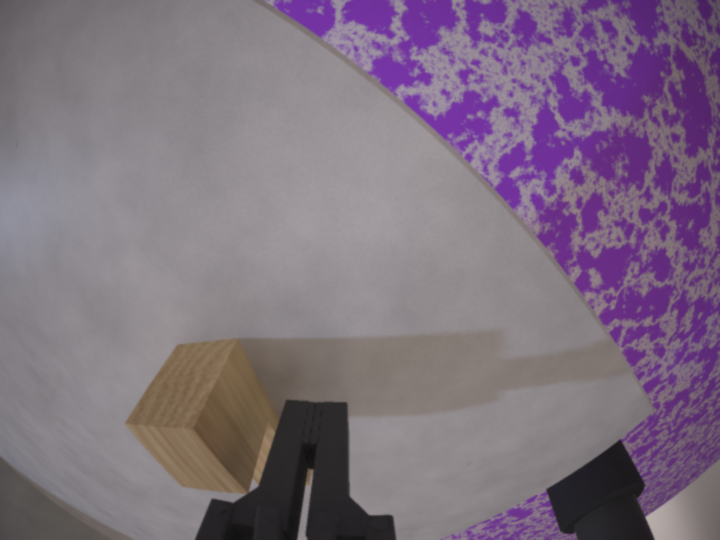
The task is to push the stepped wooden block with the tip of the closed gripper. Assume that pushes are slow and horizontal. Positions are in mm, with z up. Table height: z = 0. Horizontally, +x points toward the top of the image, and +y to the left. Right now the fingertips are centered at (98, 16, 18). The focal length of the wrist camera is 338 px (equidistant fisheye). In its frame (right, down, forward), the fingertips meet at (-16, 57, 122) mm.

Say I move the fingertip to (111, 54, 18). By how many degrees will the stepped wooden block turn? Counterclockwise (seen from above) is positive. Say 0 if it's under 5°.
24
